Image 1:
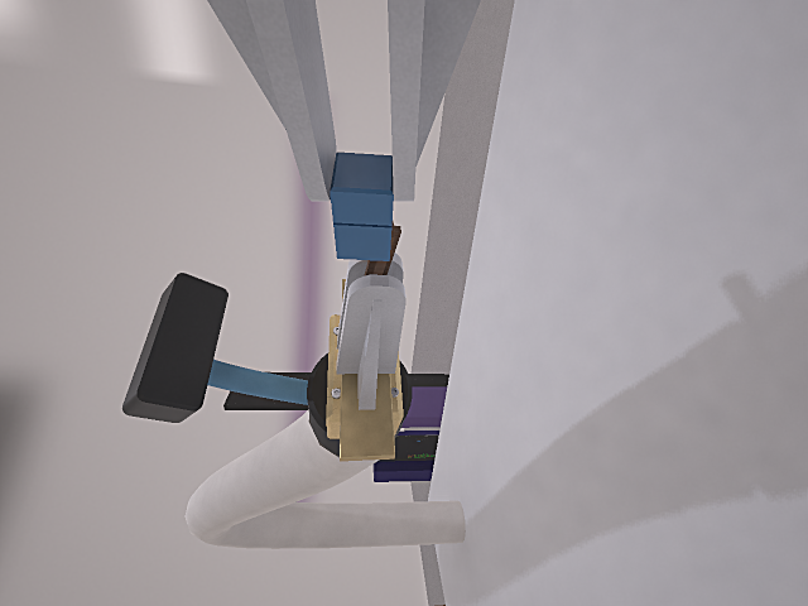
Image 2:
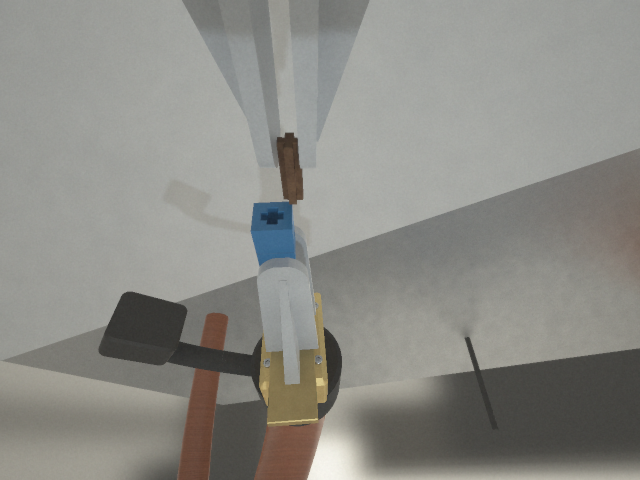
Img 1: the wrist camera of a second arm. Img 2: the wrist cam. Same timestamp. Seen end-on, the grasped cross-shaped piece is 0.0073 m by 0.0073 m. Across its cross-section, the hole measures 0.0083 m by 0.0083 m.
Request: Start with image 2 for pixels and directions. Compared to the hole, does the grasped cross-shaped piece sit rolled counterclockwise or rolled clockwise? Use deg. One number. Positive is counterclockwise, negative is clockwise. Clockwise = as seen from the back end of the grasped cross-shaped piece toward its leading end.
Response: -4
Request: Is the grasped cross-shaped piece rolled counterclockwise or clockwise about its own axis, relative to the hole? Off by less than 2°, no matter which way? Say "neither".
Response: clockwise
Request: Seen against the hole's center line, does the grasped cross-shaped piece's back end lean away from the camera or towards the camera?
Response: towards
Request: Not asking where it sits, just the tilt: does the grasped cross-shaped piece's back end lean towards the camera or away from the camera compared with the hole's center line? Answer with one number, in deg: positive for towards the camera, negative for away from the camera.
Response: 10
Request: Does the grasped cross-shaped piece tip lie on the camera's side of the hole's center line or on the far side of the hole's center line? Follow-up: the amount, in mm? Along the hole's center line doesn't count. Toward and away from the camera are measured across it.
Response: 6.3 mm to the far side
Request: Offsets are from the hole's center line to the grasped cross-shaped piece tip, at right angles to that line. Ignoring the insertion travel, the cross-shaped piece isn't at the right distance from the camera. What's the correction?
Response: Bring it closer to the camera.
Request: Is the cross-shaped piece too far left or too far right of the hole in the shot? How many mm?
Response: Right, 8.7 mm
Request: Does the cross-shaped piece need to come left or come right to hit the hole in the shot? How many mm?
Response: Left, 8.7 mm
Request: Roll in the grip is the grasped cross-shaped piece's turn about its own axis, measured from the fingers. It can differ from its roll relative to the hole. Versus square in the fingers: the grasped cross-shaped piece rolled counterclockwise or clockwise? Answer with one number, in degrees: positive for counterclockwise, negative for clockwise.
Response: 0
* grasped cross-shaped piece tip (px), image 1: (389, 227)
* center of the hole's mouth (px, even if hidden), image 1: (364, 240)
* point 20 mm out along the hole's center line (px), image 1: (365, 282)
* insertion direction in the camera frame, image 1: [0.07, -0.57, -0.82]
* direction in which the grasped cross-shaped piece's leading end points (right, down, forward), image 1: [0.24, -0.55, -0.80]
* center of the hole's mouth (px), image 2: (272, 215)
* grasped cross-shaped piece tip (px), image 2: (293, 197)
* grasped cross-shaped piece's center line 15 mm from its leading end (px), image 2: (291, 169)
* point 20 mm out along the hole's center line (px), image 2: (264, 170)
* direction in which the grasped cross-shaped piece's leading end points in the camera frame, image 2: [-0.02, 0.51, 0.86]
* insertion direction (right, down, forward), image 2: [0.00, 0.65, 0.76]
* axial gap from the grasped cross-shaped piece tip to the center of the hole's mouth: 2.1 mm
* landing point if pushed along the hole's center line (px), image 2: (294, 201)
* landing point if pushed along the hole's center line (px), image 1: (390, 222)
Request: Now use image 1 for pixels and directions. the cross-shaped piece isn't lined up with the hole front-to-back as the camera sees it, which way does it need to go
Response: forward, toward the camera
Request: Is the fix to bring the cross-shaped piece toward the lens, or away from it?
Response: Toward the lens, 7.9 mm.
